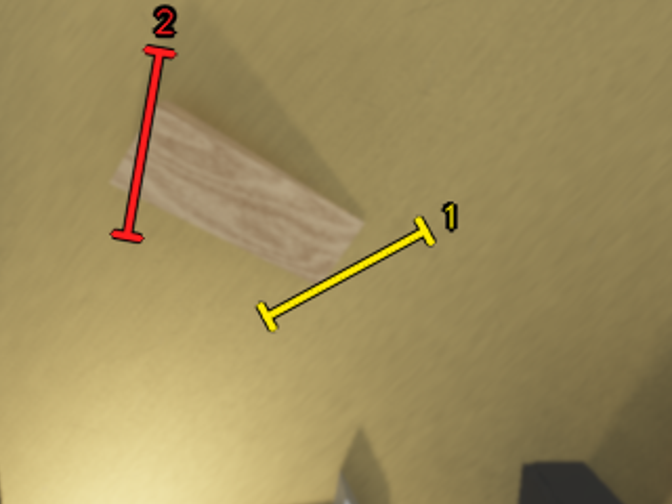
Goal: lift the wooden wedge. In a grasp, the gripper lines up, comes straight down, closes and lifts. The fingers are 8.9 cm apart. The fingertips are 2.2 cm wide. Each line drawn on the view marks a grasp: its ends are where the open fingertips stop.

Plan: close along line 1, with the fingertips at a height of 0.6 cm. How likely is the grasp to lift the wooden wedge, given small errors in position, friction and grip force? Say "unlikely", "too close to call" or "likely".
unlikely
